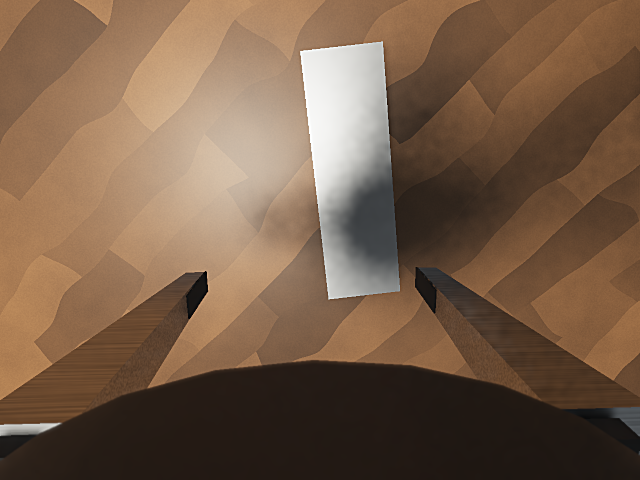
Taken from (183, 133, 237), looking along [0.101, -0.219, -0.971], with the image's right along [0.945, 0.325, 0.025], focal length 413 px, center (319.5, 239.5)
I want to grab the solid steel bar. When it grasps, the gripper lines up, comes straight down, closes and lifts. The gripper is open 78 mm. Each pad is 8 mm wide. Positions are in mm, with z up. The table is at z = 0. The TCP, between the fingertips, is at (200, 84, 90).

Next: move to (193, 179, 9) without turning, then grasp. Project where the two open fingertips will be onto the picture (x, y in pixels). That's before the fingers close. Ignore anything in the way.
(281, 57) and (432, 55)

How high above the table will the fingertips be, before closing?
9 mm

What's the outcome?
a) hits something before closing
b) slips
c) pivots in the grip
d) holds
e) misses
c
